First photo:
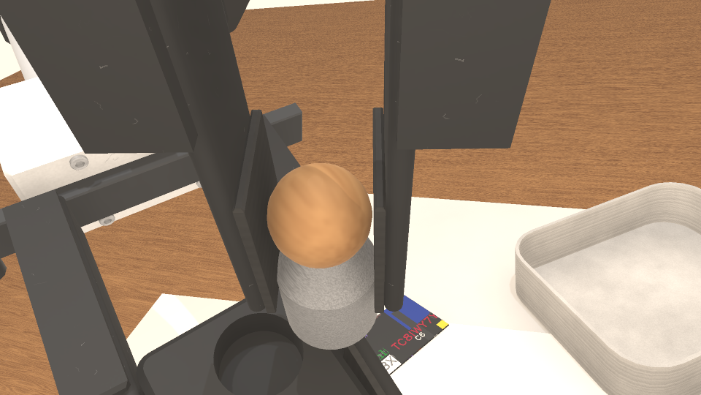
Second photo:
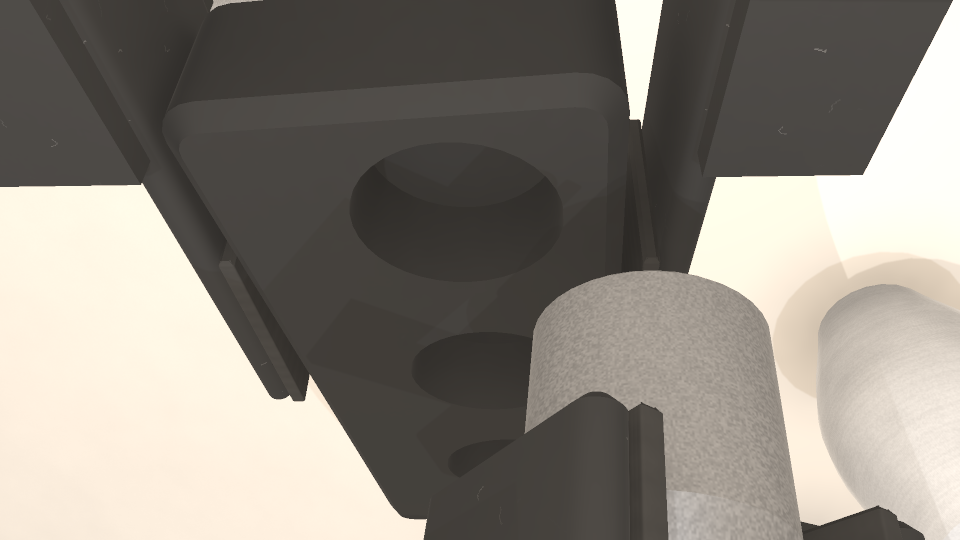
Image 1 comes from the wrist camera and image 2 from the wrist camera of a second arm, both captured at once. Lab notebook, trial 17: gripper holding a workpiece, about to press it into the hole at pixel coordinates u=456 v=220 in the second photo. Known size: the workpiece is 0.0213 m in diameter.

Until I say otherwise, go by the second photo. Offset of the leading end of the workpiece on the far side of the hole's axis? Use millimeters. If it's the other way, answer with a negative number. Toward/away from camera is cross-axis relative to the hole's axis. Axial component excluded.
4
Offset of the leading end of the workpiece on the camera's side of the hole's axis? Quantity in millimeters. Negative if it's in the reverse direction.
-4
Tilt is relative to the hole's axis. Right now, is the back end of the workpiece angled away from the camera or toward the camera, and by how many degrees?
Toward the camera, 4 degrees
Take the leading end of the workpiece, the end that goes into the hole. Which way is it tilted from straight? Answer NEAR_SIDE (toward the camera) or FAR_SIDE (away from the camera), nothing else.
FAR_SIDE
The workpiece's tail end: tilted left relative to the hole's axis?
Yes
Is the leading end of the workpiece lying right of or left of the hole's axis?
Right
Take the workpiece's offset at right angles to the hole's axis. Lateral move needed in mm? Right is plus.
-18 mm
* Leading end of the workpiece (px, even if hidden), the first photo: (332, 306)
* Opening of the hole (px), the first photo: (258, 354)
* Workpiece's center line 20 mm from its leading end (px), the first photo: (326, 261)
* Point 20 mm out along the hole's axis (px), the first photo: (253, 318)
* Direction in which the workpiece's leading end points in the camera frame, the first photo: [0.04, 0.62, 0.79]
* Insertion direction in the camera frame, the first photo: [-0.07, 0.60, 0.79]
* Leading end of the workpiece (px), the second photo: (648, 341)
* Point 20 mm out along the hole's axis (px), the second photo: (445, 399)
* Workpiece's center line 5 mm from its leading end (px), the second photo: (649, 387)
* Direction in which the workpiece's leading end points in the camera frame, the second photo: [0.12, -0.76, 0.64]
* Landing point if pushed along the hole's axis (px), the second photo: (635, 237)
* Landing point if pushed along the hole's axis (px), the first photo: (330, 328)
